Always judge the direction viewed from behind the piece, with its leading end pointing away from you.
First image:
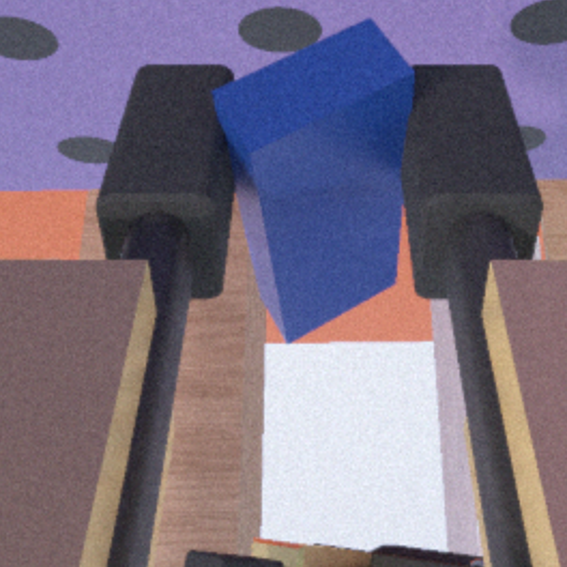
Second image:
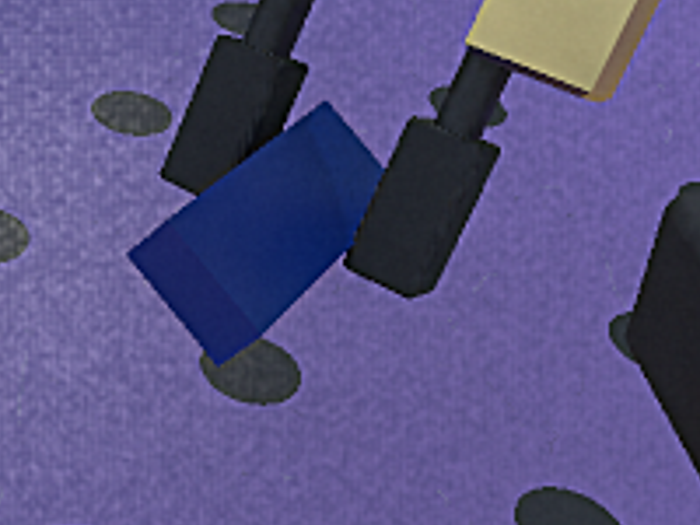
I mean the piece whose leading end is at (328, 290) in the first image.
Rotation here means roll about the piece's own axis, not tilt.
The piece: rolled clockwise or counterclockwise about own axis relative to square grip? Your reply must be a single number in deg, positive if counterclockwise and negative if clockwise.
30
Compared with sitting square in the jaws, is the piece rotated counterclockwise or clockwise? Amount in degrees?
Counterclockwise, 30 degrees
